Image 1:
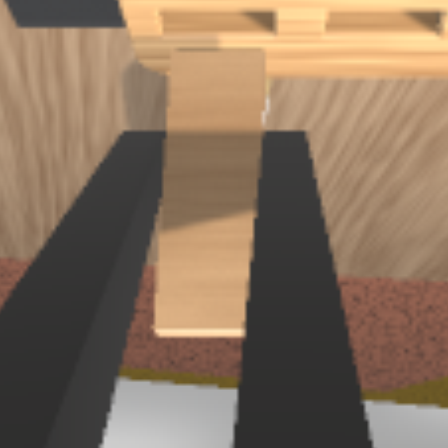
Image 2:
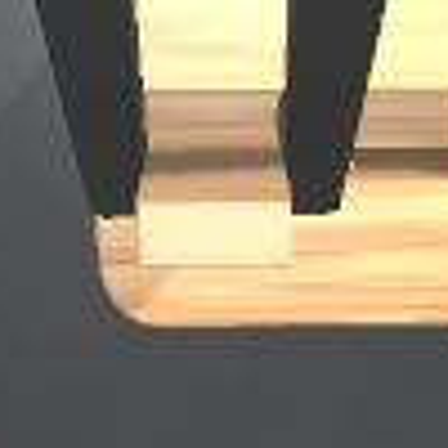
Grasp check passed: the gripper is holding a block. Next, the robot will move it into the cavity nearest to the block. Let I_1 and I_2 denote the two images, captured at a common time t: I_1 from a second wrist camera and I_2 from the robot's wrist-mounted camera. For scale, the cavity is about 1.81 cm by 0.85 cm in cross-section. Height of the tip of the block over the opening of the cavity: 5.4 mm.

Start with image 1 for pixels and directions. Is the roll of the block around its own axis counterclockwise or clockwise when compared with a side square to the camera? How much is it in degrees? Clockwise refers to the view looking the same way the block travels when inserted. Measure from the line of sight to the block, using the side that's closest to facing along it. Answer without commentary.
5° counterclockwise
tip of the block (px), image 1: [218, 56]
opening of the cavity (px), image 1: [216, 24]
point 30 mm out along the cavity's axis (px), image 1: [209, 205]
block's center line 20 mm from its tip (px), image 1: [214, 176]
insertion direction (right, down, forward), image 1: [0.01, -0.90, 0.44]
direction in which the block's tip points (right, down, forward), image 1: [0.01, -0.90, 0.45]
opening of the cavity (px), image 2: [210, 142]
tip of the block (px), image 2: [214, 155]
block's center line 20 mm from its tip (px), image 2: [214, 187]
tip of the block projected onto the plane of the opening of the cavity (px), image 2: [214, 147]
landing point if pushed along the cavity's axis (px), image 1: [220, 26]
